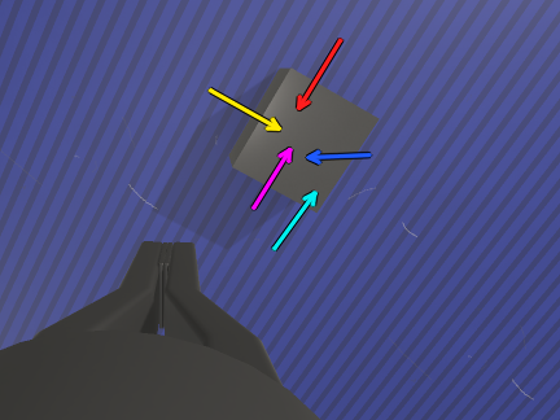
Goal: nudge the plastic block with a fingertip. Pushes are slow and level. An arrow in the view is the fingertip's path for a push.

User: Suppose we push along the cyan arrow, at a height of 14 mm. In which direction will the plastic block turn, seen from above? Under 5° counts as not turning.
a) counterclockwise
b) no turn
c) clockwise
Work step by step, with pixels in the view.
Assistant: The push goes from (274, 248) to (314, 193).
In the view, it goes mostly up.
The center of mass is at (297, 138).
The push's line passes right of the center of mass.
Pushing up, right of the center of mass, turns it counterclockwise.
Answer: a
